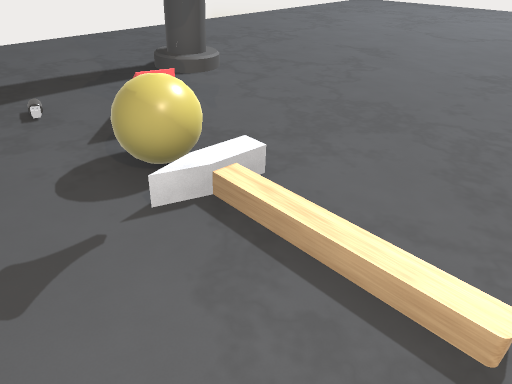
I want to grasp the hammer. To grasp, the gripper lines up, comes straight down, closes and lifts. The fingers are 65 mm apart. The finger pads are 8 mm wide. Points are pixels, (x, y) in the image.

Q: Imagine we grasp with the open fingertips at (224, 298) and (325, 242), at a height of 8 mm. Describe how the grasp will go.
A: A finger hits the hammer on the way in.
